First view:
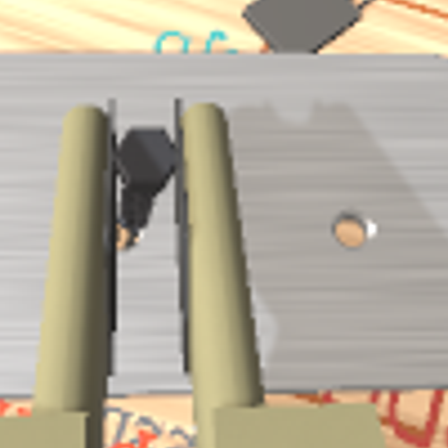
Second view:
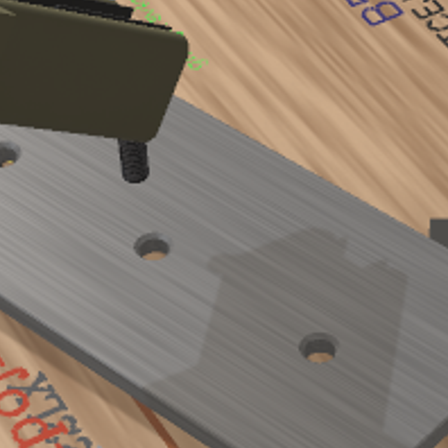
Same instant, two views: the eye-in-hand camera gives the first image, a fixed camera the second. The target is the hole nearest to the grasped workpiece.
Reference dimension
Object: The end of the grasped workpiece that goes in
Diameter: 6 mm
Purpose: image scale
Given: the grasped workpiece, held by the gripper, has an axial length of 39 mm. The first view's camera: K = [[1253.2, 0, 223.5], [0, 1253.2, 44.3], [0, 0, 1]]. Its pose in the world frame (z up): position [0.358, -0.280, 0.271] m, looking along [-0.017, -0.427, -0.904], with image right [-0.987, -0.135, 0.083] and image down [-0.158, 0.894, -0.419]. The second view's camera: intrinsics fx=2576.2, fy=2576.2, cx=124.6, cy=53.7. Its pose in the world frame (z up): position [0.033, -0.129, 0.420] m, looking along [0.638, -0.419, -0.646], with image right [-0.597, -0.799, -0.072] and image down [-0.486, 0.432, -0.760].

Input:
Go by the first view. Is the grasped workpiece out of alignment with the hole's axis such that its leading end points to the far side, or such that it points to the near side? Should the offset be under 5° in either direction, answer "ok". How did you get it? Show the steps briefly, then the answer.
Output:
If it were straight, the grasped workpiece would be seen about 17° from end-on
It's seen about 14° from end-on
Its top leans 17 - 14 = 3° to the near side, so its leading end points to the far side
So: ok
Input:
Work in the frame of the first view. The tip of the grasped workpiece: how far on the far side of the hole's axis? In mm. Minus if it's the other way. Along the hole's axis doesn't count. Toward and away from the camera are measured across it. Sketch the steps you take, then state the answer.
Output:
The first view: leading end at (133, 217), hole at (122, 231)
The second view: leading end at (135, 174), hole at (153, 246)
Let g be the gap along the axis, d the offset away from the first view's camera, and s the offset to the right in the first view
s ≈ 1.9 mm
In the first view it looks 2.7 mm out along the axis: 0.28 g + 0.96 d - 0.01 s = 2.7
In the second view it looks 15.4 mm out along the axis: 0.71 g + 0.46 d - 0.53 s = 15.4
Solving: g = 26.2 mm, d = -4.8 mm
So: -4.8
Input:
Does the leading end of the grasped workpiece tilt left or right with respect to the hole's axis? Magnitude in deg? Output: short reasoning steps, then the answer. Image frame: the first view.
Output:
Leading end at (133, 217)
30 mm back along its center line: (143, 171)
If it were straight, that would be at (136, 162)
The difference has a component of 7.1 px right
At about 6.25 px/mm, that's 7.1 / 6.25 = 1.1 mm
Its top leans asin(1.1 / 30) = 2° that way, so its leading end points left
So: Left, 2°
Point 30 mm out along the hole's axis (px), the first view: (124, 184)
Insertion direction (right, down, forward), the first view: [-0.08, 0.42, 0.90]
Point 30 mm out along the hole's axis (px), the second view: (144, 145)
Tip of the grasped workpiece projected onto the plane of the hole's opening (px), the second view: (144, 262)
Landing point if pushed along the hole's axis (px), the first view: (131, 255)
